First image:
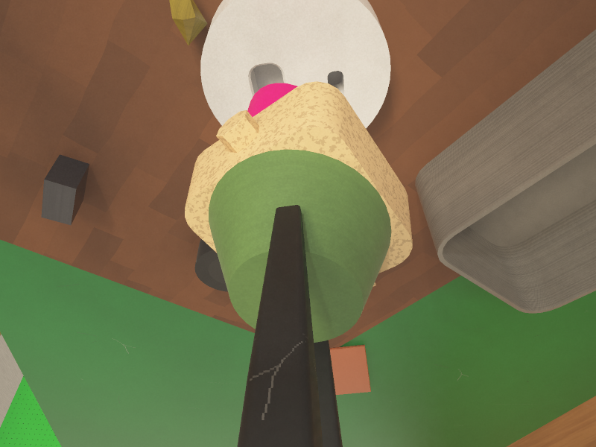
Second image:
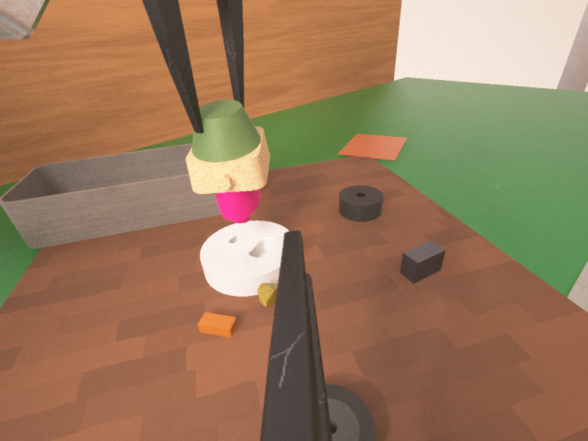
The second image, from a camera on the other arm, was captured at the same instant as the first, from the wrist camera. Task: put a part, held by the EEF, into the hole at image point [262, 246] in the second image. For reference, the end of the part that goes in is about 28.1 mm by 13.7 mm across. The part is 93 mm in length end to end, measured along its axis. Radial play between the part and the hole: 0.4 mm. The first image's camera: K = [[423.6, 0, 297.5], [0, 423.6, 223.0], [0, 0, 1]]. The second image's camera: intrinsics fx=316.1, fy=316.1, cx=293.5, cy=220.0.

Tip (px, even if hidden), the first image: (306, 129)
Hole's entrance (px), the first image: (270, 95)
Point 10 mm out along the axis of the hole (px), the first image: (269, 106)
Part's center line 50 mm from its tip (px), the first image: (302, 199)
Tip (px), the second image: (243, 213)
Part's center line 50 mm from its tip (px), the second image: (231, 163)
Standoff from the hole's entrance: 31 mm
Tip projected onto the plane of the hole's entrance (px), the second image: (248, 242)
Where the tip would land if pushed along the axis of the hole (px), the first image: (304, 91)
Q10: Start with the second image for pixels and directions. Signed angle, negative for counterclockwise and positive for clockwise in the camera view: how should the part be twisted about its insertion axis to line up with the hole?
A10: 27°
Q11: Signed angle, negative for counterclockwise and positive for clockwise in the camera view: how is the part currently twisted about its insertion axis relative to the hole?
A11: -27°
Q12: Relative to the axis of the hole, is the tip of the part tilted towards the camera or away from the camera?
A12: Away
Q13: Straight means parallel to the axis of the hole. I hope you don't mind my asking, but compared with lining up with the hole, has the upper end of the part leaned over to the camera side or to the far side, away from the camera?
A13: Camera side
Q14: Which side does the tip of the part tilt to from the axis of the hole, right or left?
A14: Right
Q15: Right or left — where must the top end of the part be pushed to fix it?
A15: It must be pushed to the right.
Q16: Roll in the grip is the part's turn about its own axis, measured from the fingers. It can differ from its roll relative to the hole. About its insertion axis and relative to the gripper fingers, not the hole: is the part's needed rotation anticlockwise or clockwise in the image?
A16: clockwise
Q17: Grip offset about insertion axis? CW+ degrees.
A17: -26°
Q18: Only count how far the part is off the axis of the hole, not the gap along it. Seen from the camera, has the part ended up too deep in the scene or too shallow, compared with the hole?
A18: Too deep
